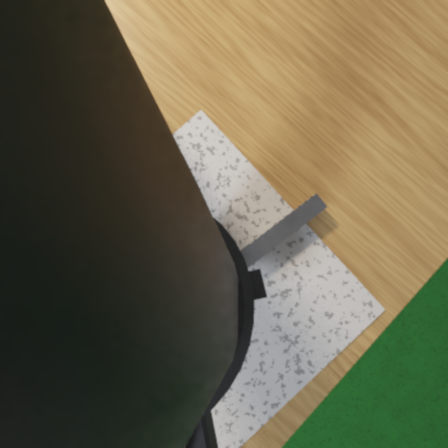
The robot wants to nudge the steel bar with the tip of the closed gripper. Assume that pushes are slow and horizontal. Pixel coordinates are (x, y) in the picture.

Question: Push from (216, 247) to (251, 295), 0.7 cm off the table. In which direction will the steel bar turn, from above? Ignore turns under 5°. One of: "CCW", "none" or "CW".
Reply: CCW
